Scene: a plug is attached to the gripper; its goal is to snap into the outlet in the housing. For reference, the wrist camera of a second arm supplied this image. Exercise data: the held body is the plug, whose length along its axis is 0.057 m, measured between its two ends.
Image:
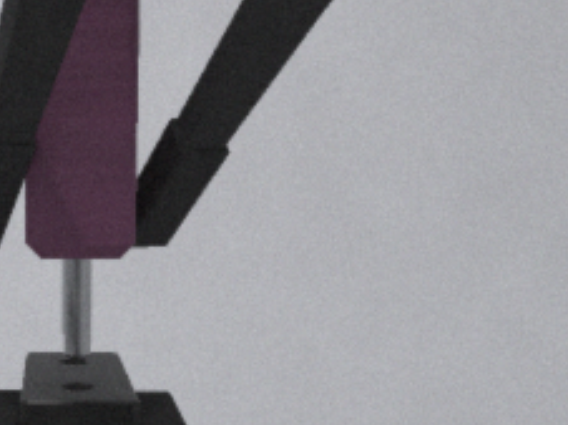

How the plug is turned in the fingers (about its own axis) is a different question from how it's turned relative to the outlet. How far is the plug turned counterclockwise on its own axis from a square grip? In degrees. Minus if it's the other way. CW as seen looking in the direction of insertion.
-19
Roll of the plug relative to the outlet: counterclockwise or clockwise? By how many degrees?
0°
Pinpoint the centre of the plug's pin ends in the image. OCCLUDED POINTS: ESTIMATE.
(75,345)
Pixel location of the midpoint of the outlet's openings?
(75,373)
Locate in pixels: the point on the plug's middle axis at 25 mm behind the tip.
(76,199)
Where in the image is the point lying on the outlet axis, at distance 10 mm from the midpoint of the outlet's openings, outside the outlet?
(76,316)
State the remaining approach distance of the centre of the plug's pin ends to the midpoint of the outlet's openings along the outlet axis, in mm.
5 mm
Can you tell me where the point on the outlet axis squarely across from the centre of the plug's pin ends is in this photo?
(76,344)
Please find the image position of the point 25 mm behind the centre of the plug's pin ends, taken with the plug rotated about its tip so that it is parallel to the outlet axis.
(76,199)
